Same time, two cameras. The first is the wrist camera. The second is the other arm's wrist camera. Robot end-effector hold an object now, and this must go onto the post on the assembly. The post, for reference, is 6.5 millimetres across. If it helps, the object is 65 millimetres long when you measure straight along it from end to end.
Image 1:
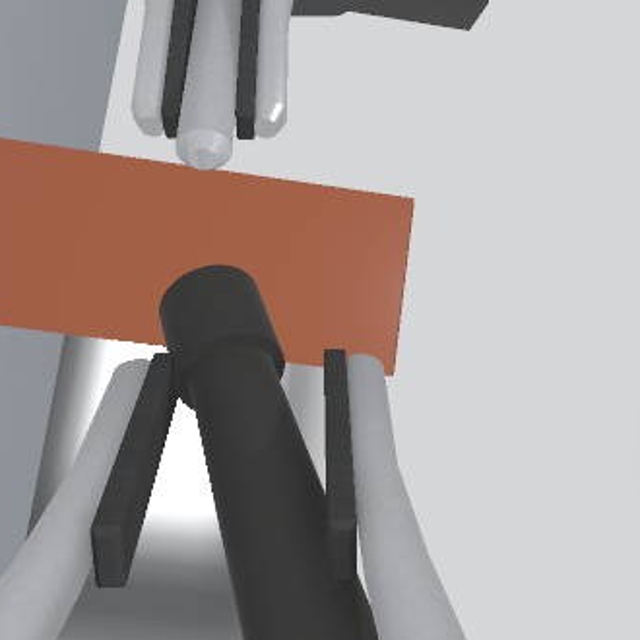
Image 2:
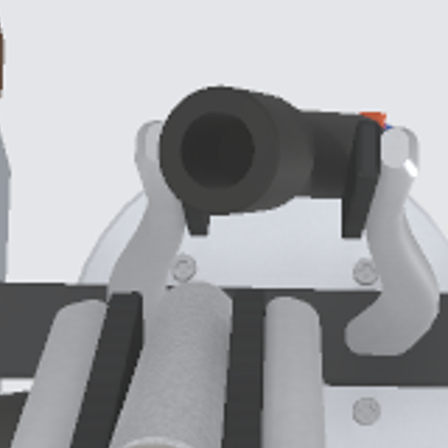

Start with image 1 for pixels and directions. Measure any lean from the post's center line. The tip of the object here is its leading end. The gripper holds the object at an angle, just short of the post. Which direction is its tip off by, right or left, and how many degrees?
Left, 14.8 degrees
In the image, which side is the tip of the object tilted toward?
Left
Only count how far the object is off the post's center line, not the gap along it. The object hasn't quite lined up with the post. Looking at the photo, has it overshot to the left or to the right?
It has overshot to the right.
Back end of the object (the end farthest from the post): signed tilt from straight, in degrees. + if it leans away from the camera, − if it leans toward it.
-13.9°
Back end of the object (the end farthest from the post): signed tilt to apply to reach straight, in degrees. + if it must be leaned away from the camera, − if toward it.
13.9°
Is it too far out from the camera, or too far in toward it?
Too far out from the camera, 11 mm.
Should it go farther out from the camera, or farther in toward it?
Farther in toward the camera, 11 mm.
